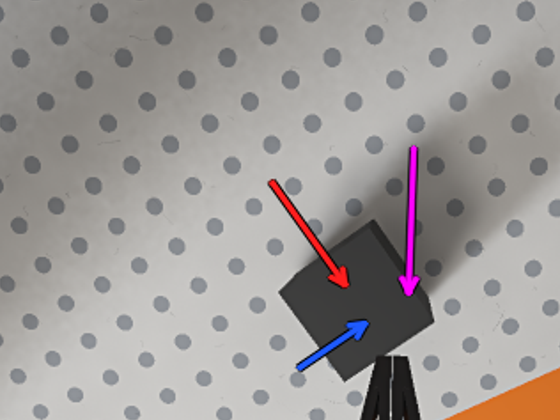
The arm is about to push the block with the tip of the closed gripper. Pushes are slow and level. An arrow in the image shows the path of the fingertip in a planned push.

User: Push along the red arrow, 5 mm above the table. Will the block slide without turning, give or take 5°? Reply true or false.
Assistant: false
